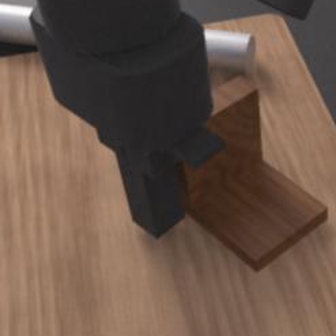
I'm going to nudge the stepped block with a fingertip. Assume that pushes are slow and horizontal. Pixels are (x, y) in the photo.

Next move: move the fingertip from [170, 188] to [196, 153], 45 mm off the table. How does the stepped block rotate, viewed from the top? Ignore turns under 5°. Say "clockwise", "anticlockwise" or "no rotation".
clockwise

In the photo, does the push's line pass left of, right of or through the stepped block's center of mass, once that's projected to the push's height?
Left of it

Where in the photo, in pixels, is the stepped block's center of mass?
[231, 171]
